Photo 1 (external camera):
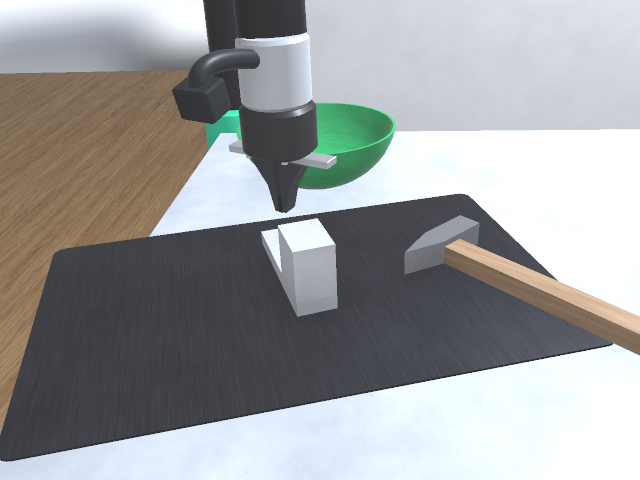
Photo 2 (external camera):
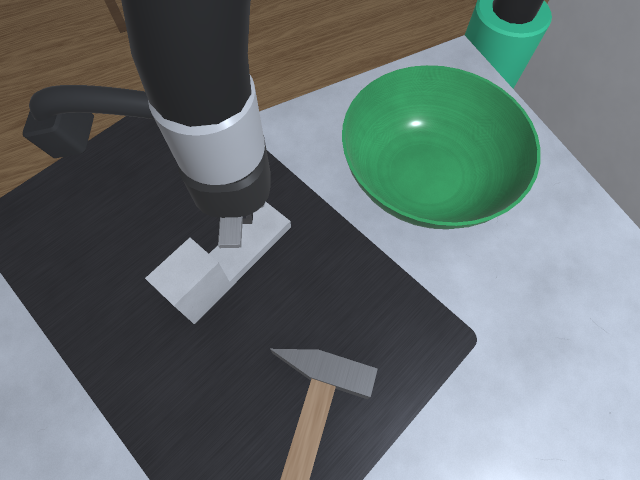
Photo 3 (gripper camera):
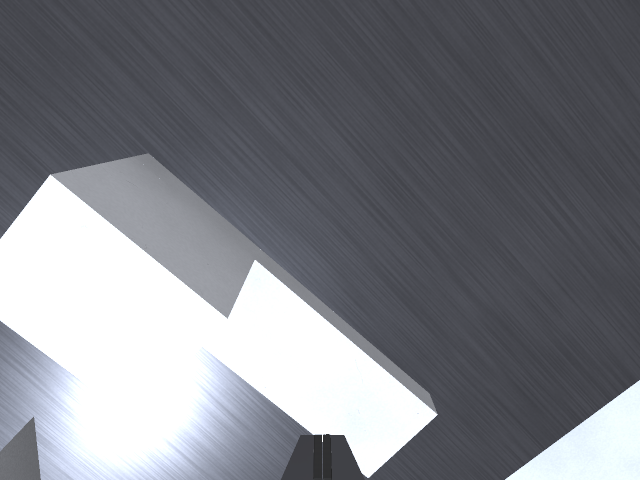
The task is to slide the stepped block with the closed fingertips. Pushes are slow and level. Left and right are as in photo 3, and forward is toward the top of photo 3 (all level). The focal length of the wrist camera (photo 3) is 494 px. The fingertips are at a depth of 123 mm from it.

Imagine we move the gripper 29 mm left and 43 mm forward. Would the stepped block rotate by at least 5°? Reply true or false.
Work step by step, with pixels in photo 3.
The push goes from (322, 458) to (193, 296).
In photo 3, it goes mostly up.
The center of mass is at (197, 297). Projected to the push's height, it's at (170, 337).
The push's line passes right of the center of mass.
Pushing up, right of the center of mass, turns it counterclockwise.
Answer: true
